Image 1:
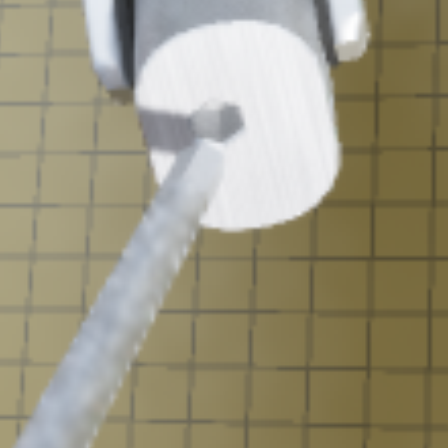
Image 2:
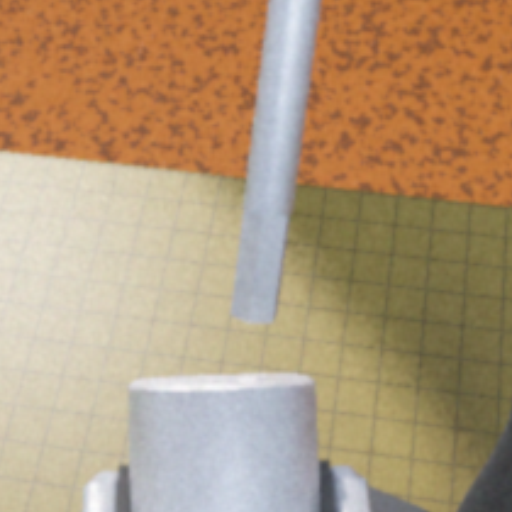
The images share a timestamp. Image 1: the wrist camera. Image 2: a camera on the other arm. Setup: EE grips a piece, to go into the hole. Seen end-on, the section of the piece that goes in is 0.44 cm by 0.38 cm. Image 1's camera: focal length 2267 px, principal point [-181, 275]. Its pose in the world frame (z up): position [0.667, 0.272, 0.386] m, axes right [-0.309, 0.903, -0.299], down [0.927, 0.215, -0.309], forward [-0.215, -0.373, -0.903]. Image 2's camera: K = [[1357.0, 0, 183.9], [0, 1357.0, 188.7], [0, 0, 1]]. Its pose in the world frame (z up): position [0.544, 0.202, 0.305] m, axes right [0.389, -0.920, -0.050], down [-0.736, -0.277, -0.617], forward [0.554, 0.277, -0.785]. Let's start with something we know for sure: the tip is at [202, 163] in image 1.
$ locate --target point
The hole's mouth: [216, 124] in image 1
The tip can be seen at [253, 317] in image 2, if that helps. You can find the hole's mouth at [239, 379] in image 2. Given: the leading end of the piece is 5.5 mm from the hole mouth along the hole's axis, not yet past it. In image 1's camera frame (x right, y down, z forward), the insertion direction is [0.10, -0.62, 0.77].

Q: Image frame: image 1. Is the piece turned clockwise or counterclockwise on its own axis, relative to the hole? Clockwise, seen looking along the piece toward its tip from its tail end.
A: Clockwise
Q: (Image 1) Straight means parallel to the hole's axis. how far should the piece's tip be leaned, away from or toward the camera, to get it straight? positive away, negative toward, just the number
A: -15.9°
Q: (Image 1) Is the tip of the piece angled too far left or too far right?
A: Too far right
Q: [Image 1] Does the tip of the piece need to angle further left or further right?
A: Further left
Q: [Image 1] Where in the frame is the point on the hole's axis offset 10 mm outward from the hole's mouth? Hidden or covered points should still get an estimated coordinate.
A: [220, 191]
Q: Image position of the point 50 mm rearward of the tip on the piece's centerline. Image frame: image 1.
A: [66, 420]
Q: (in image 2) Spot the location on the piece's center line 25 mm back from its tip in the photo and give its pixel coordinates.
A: [289, 40]
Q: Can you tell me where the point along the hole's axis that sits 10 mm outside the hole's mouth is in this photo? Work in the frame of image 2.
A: [236, 268]
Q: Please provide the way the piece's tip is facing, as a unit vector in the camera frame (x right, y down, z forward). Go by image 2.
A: [-0.12, 0.97, 0.20]
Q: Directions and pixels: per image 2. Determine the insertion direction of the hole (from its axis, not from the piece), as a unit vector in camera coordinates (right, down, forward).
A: [0.03, 0.99, -0.10]
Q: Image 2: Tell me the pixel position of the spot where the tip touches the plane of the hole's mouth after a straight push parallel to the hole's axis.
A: [255, 379]
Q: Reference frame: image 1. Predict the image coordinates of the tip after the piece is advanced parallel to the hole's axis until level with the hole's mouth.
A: [200, 126]
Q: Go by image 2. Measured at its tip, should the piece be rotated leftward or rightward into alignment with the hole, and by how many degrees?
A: Rightward, 8.9°
